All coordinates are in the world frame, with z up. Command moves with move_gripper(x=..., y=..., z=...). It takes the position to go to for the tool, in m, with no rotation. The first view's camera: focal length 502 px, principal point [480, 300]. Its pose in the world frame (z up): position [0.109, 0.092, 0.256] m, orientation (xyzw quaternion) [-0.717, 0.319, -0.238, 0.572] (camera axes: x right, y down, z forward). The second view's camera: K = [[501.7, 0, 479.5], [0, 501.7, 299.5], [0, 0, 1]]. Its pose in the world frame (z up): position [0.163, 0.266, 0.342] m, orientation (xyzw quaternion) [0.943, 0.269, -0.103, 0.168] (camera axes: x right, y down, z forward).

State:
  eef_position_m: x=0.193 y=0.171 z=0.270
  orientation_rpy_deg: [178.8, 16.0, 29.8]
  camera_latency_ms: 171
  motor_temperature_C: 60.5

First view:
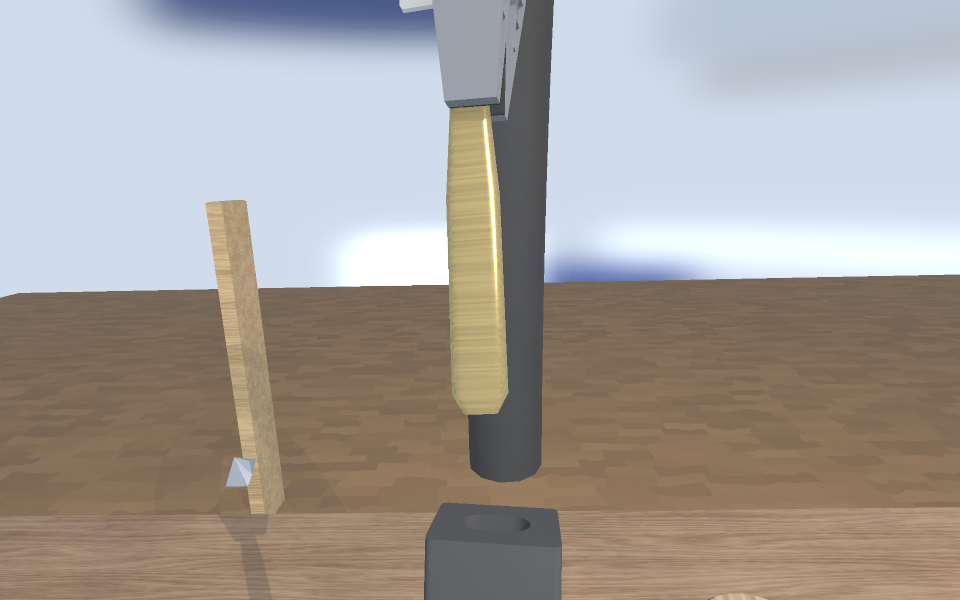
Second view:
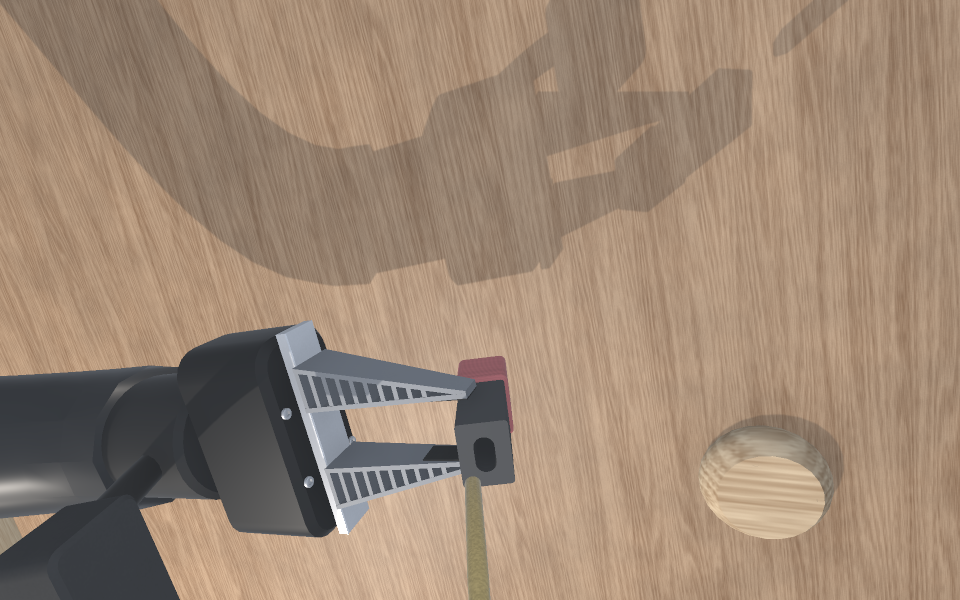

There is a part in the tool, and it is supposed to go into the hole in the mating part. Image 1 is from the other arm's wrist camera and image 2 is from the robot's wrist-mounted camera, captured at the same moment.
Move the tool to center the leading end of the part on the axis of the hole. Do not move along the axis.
move_gripper(x=0.198, y=0.170, z=0.269)
